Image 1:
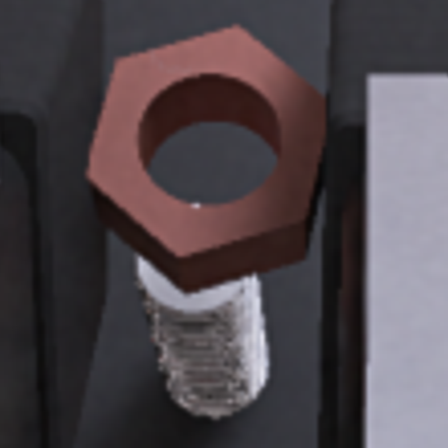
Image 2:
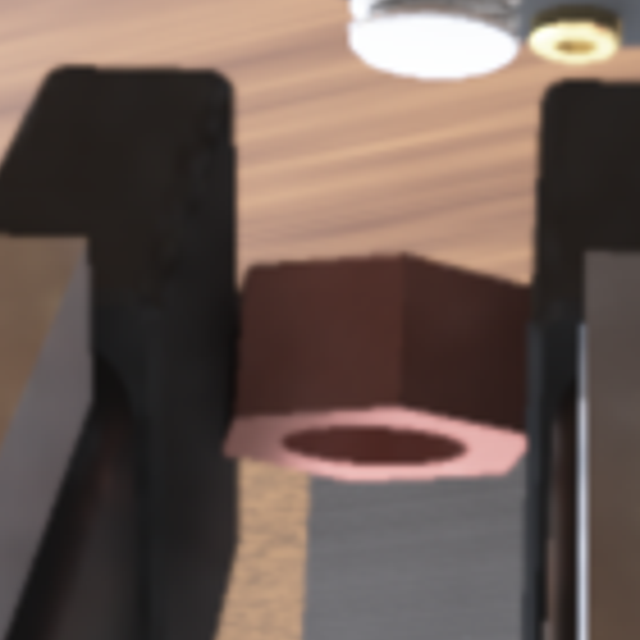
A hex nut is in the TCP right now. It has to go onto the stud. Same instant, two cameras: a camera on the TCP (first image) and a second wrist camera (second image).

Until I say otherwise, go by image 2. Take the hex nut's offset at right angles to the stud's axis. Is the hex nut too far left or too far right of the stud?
left

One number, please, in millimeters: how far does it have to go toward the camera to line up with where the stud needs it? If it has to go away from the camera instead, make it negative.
+0.7 mm
